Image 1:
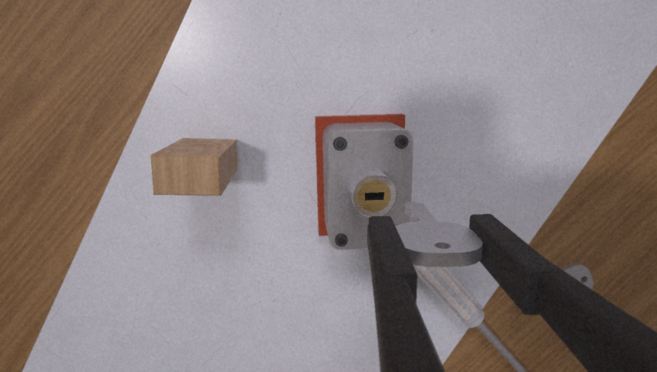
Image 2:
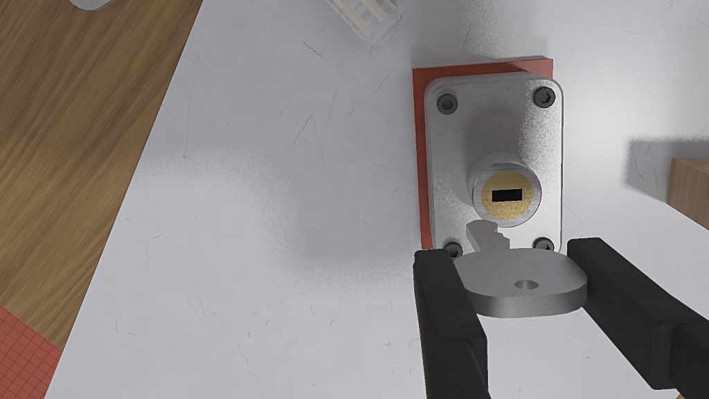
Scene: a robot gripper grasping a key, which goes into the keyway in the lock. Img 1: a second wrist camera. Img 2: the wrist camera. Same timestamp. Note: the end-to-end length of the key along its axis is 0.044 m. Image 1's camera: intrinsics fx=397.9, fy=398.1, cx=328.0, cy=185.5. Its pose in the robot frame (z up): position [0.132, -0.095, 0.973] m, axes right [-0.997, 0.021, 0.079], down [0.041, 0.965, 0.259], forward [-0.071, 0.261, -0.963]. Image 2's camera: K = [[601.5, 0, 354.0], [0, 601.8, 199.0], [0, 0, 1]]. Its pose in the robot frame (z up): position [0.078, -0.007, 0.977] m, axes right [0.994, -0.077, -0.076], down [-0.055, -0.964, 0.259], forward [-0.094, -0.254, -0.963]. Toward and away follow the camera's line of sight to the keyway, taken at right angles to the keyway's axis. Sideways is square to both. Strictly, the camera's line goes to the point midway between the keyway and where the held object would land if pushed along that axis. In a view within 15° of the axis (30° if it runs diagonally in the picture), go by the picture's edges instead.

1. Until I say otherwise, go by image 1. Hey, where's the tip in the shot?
(411, 205)
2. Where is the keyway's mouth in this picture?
(374, 196)
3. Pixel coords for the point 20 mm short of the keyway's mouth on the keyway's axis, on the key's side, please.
(385, 212)
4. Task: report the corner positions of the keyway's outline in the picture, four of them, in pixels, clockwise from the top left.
(364, 192), (384, 192), (384, 199), (364, 200)
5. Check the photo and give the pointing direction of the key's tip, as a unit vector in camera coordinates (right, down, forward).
[0.00, -0.26, 0.97]
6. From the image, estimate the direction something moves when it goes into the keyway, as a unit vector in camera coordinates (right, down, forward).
[-0.08, -0.26, 0.96]
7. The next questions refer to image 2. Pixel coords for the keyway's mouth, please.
(506, 195)
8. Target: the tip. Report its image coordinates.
(479, 225)
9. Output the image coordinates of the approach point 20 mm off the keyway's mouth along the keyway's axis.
(521, 217)
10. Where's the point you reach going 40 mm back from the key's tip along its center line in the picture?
(527, 296)
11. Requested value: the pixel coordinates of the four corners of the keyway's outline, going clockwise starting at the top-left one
(491, 190), (521, 188), (521, 200), (492, 202)
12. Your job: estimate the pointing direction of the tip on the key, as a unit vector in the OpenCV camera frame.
[0.00, -0.26, 0.97]
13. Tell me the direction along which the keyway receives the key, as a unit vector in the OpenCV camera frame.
[0.08, -0.26, 0.96]
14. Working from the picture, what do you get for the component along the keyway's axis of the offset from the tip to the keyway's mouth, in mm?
19 mm
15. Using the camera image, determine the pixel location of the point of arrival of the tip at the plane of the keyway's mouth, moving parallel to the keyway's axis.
(470, 203)
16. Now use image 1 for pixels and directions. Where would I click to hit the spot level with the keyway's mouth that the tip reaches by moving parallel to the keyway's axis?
(397, 191)
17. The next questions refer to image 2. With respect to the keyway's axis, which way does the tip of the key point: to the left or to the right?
Left
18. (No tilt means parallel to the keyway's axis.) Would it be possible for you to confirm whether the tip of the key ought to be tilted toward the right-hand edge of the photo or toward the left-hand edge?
It ought to be tilted toward the right-hand edge.
